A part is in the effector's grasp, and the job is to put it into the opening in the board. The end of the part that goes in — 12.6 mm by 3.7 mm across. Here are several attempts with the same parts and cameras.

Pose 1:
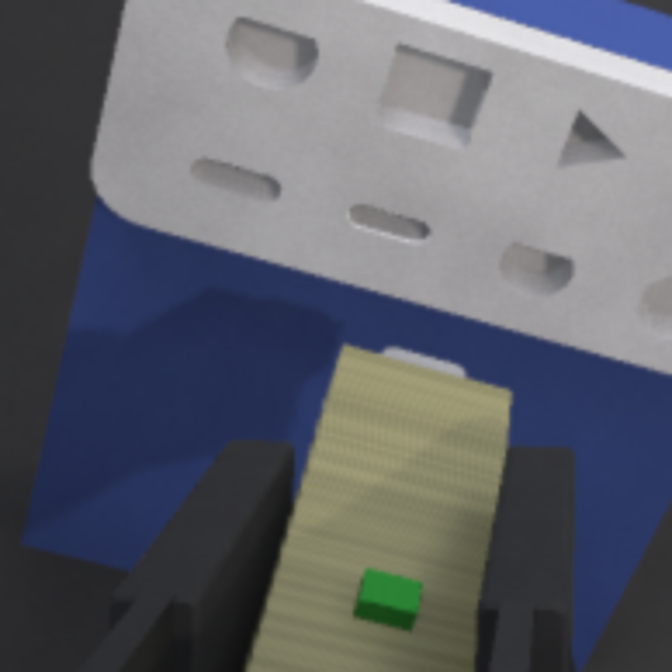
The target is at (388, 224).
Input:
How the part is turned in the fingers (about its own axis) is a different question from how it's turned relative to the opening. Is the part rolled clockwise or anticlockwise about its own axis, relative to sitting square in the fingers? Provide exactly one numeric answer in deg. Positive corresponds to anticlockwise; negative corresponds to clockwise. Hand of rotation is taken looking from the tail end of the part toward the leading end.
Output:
-19

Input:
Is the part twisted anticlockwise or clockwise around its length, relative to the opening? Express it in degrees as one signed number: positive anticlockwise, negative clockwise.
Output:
0

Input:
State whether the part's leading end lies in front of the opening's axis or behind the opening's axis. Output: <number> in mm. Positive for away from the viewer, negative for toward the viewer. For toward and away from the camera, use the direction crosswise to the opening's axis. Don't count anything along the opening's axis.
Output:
1.2

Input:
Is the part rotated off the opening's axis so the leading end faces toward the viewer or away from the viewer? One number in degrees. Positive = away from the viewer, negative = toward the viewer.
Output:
5
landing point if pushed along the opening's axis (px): (447, 243)
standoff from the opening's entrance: 26.1 mm

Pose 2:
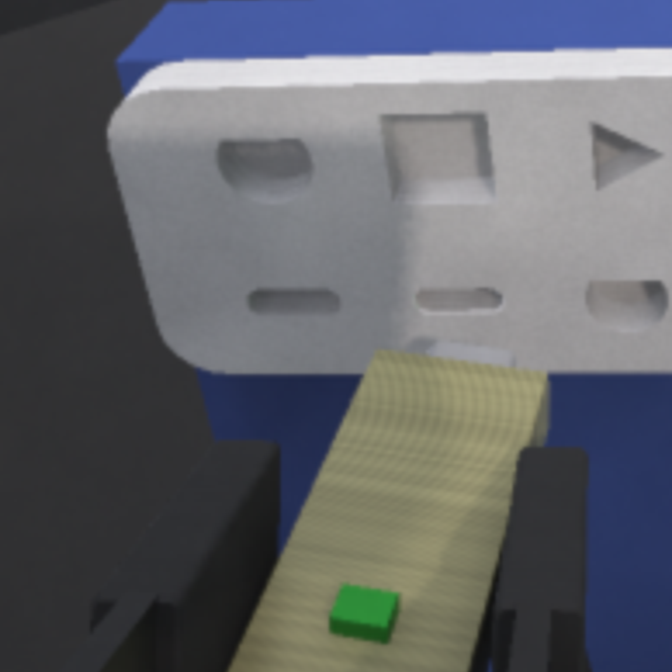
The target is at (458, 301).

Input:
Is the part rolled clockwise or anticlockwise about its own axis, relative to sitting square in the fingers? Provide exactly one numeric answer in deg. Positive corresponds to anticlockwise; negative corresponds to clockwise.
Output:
0

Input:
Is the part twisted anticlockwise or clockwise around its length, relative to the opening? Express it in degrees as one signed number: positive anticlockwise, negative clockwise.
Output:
-4

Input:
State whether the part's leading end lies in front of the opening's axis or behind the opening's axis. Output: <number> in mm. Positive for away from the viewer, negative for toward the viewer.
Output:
-1.5

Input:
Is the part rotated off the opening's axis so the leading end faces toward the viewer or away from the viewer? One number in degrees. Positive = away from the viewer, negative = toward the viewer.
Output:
-2
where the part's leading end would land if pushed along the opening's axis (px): (486, 298)
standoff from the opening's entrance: 11.1 mm

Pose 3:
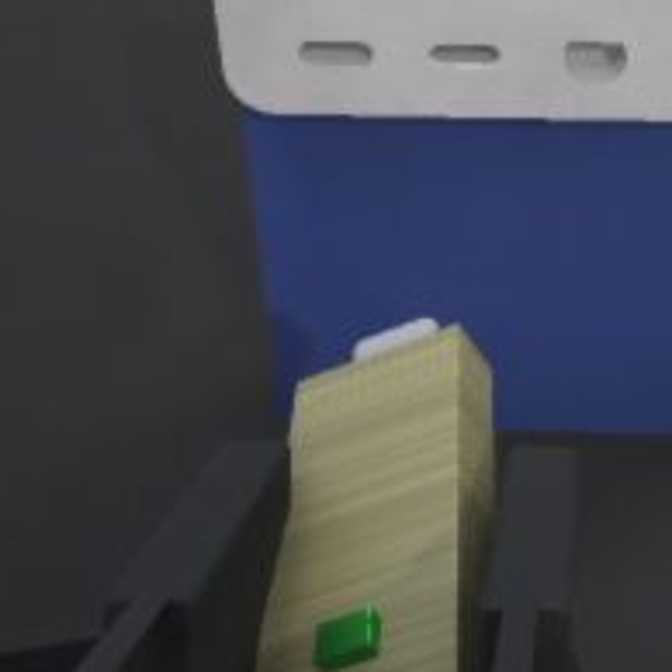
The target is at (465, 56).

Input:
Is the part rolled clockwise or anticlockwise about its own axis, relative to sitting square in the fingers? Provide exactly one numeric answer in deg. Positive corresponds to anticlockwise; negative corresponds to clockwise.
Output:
23

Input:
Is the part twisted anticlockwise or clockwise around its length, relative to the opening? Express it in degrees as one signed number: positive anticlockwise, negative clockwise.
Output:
23

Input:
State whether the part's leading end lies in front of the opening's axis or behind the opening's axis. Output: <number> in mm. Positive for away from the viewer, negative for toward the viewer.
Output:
4.9

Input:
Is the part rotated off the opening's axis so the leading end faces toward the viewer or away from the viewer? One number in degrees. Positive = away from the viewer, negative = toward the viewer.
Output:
-5
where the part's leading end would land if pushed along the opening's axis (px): (458, 76)
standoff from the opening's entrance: 68.2 mm

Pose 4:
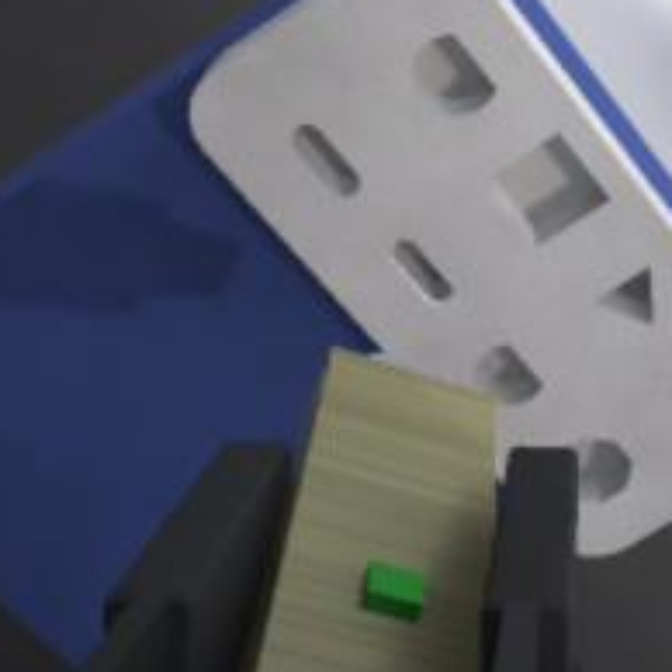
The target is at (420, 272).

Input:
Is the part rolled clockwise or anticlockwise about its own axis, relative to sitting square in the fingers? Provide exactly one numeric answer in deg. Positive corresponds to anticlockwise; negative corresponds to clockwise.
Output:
-22

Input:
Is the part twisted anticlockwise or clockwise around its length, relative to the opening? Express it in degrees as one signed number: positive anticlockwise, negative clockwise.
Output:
33

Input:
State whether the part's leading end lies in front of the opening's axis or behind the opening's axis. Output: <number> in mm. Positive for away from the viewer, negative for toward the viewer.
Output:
-1.6

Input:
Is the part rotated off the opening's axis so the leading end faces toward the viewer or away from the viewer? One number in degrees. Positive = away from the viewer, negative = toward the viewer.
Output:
1
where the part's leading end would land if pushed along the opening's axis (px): (420, 263)
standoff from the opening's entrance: 26.4 mm

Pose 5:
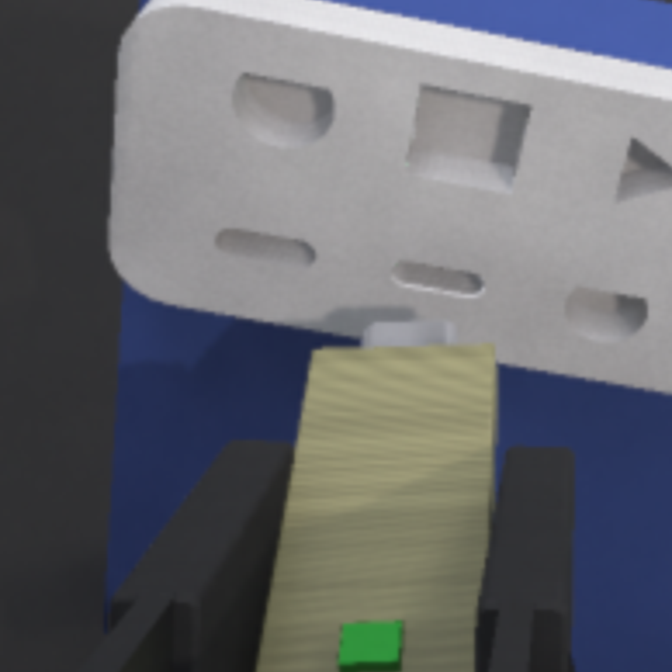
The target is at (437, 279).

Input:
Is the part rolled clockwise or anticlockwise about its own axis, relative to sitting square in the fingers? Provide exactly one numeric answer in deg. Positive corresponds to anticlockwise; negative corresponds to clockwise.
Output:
0

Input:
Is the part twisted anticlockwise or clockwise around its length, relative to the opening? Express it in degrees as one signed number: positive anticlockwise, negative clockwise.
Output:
12

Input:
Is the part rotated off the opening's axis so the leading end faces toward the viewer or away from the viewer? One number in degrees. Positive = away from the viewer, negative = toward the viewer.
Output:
-9
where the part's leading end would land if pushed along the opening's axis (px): (422, 277)
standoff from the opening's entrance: 10.0 mm

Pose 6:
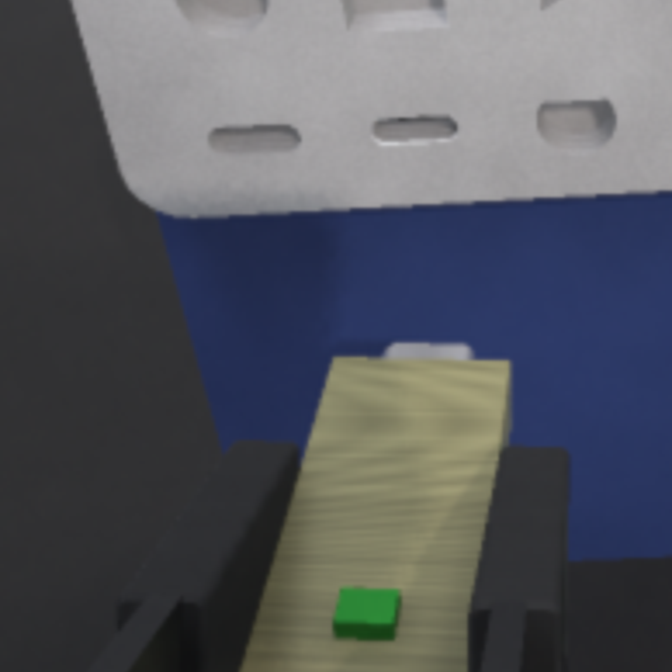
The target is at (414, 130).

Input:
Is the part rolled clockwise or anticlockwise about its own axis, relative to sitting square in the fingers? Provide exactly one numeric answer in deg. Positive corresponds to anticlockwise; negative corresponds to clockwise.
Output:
0

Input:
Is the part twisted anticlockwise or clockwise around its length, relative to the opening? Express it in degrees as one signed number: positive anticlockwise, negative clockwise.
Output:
-5

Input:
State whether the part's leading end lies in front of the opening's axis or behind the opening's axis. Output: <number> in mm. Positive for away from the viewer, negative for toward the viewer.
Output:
17.5

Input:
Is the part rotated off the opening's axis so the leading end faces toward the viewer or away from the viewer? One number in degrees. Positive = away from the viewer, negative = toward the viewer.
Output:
0
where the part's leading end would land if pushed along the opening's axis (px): (453, 233)
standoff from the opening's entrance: 25.6 mm

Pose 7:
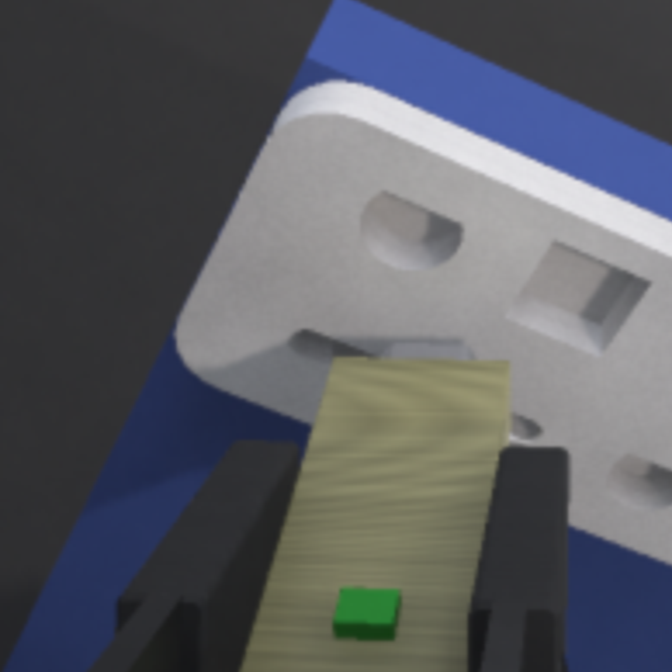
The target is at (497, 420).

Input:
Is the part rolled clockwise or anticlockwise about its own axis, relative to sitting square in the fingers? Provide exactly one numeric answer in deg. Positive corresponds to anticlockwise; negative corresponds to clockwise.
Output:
0

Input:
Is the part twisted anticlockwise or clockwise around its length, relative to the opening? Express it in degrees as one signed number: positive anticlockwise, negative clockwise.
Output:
27

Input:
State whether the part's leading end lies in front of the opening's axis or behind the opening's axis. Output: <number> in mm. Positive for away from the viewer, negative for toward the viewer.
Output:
-12.0

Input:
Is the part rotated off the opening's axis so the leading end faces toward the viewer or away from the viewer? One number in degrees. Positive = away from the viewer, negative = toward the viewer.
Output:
0
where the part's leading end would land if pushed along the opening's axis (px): (431, 346)
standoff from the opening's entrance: 1.3 mm

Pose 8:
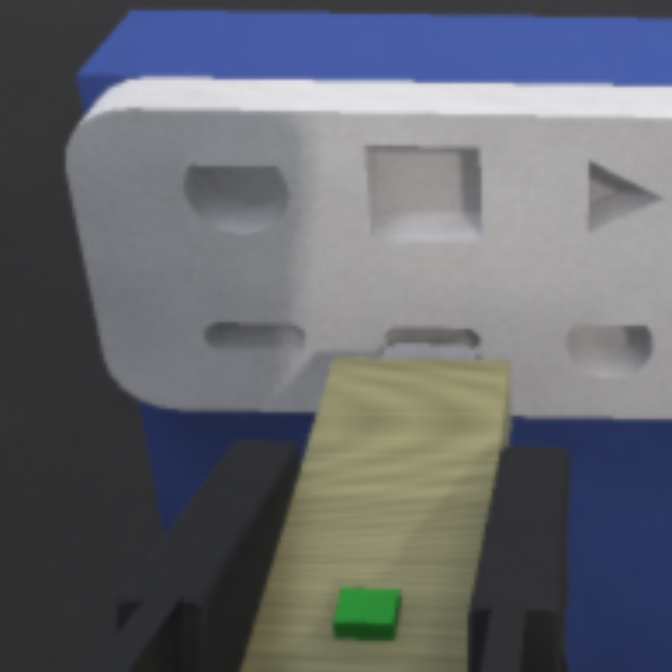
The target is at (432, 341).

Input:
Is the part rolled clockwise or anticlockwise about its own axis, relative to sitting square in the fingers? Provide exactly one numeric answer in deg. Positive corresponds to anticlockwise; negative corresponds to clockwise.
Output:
0

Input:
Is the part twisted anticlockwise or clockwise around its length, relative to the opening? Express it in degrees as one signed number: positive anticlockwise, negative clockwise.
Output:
0

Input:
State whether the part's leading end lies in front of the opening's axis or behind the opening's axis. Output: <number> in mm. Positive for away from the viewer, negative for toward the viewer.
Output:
0.0

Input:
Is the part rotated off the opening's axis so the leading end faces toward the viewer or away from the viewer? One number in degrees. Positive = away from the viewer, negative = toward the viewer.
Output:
0
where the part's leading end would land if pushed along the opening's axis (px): (432, 341)
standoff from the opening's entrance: 2.4 mm
